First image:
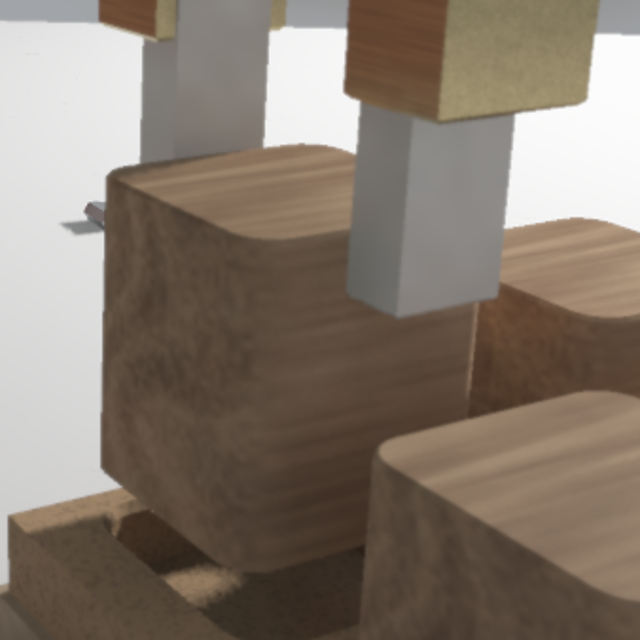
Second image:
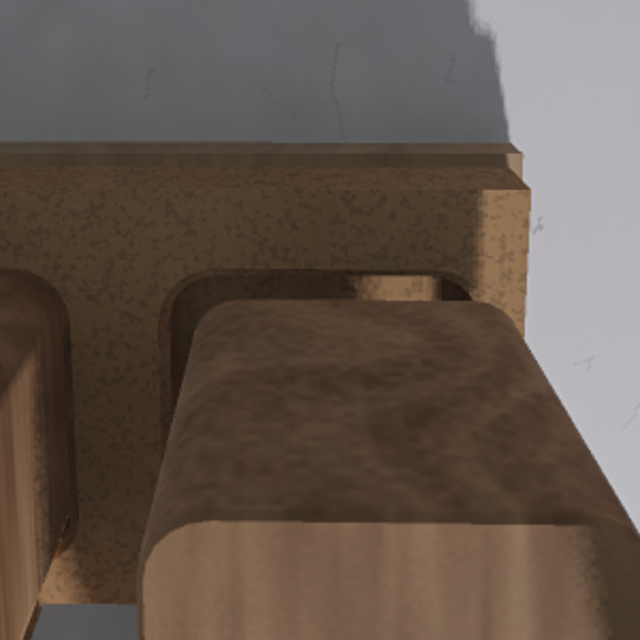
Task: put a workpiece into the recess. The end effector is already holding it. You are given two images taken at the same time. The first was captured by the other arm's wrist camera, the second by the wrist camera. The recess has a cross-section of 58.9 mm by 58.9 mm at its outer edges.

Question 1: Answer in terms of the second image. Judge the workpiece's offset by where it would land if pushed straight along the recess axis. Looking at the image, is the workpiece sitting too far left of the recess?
No
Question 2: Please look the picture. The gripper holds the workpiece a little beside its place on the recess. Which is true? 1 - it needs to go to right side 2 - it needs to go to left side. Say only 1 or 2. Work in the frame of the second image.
2
